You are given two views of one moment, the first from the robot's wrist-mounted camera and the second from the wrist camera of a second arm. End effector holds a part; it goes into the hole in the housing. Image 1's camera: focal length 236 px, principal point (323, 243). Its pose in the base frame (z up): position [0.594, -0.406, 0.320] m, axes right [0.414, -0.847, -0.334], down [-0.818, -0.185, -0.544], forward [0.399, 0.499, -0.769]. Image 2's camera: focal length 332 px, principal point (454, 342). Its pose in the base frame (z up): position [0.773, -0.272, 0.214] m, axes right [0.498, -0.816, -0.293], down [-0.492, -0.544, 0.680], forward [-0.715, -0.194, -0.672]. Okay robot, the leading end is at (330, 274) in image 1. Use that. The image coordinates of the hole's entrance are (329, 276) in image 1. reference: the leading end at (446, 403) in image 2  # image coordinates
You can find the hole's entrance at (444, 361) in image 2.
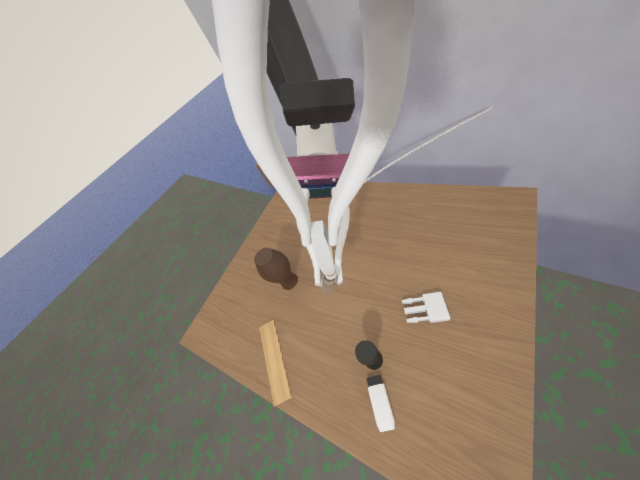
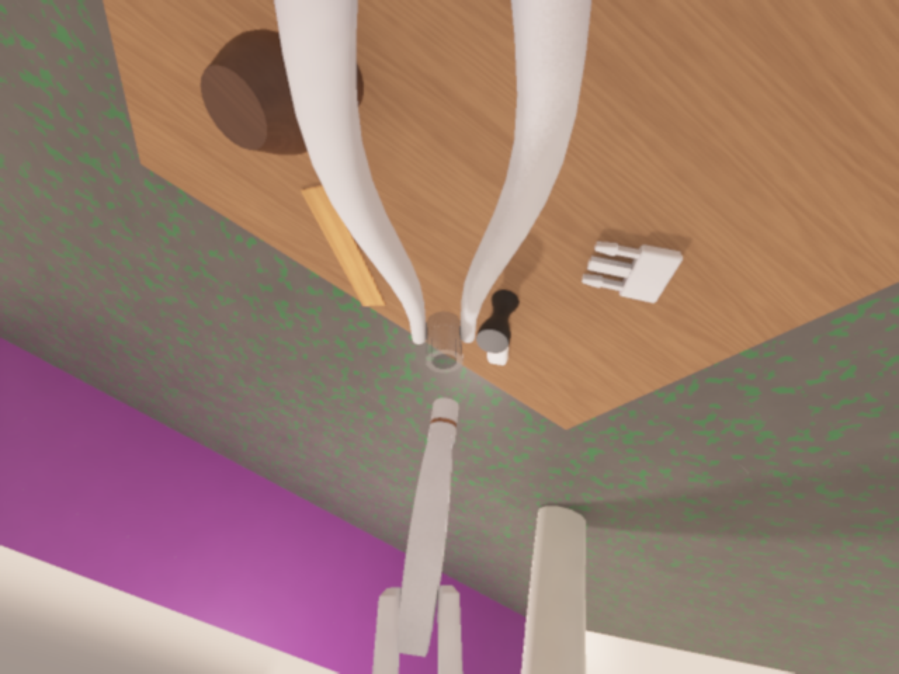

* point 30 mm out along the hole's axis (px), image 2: (445, 423)

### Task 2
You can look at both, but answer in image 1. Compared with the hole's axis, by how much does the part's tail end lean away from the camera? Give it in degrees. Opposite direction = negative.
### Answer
-5

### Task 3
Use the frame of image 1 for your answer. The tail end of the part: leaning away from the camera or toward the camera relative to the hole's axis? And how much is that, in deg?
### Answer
toward, 5°
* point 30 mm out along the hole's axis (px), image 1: (330, 261)

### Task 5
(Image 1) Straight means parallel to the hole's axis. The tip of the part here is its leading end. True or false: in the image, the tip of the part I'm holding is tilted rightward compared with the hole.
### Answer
True

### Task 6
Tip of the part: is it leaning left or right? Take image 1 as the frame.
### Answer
Right.
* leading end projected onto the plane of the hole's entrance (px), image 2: (445, 369)
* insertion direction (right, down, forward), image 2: [-0.04, -0.75, 0.66]

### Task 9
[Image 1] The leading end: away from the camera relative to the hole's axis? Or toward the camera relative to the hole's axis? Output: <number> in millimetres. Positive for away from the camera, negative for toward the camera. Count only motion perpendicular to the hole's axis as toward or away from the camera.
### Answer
-6

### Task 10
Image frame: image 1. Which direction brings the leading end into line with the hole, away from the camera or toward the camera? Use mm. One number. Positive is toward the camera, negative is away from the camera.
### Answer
-6
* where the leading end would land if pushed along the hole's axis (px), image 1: (330, 282)
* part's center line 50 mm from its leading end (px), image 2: (427, 540)
